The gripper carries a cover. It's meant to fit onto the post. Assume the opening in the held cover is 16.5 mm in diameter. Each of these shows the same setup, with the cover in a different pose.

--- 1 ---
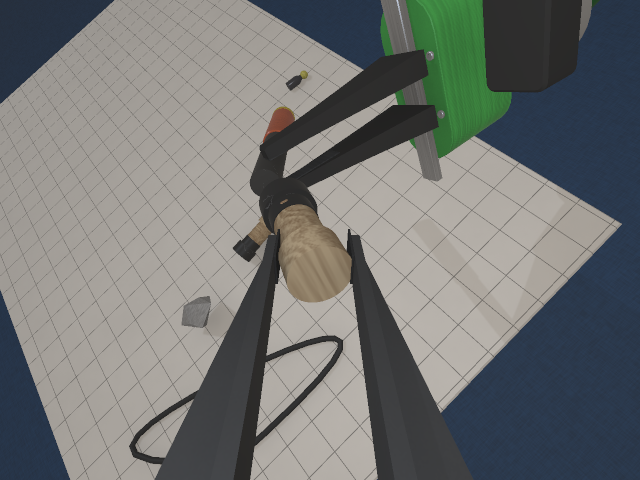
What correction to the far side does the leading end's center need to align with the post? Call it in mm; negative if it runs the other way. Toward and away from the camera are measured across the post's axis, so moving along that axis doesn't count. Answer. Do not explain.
-3.2
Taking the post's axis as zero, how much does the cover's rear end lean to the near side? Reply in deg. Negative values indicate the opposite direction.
+5
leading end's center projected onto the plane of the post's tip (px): [286, 194]
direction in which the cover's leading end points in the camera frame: [-0.29, -0.53, 0.80]

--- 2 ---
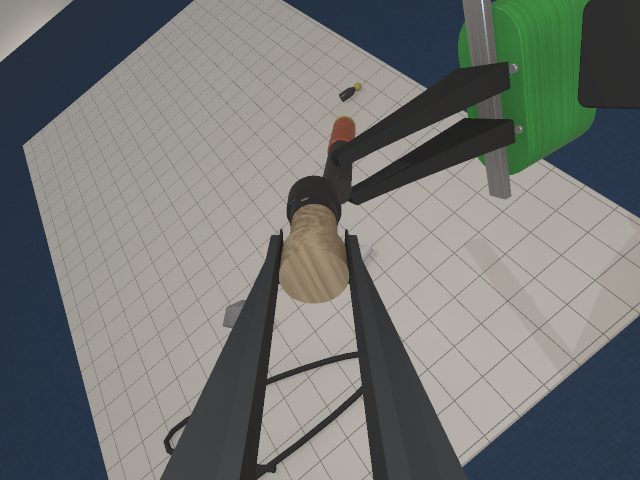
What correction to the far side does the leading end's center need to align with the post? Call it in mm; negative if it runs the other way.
-5.4
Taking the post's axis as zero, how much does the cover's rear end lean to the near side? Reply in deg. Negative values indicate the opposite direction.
-1
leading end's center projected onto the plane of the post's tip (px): [314, 196]
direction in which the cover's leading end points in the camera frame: [-0.01, -0.56, 0.83]
